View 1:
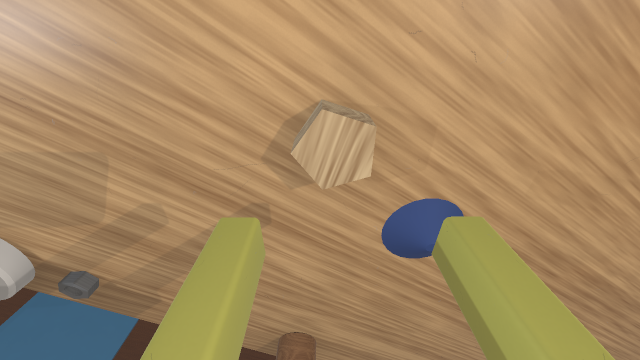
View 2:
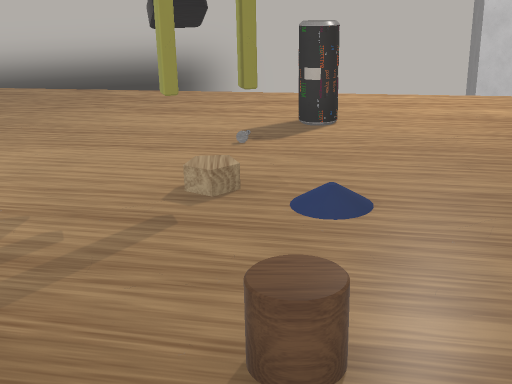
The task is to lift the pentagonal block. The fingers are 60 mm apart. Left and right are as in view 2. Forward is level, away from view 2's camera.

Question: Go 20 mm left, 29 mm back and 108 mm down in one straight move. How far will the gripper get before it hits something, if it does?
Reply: About 70 mm
